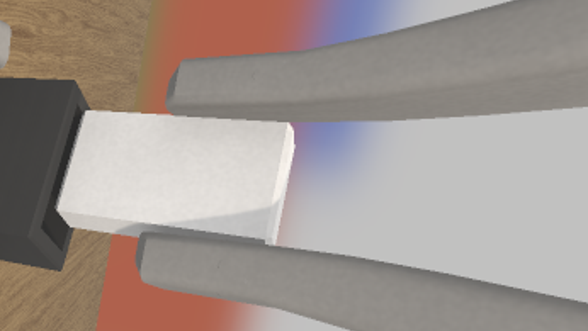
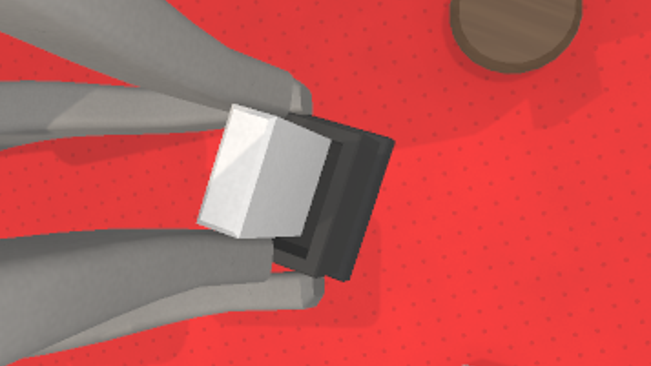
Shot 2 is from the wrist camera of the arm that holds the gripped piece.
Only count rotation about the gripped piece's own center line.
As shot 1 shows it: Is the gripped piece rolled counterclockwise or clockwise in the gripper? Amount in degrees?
Clockwise, 11°

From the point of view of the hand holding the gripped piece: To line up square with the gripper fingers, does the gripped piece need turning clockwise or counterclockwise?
Counterclockwise

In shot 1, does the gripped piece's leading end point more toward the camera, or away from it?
Away

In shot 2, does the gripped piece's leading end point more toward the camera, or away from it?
Away

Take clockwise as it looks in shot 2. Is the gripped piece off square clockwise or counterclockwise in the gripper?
Clockwise

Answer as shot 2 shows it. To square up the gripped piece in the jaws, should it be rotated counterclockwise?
Yes
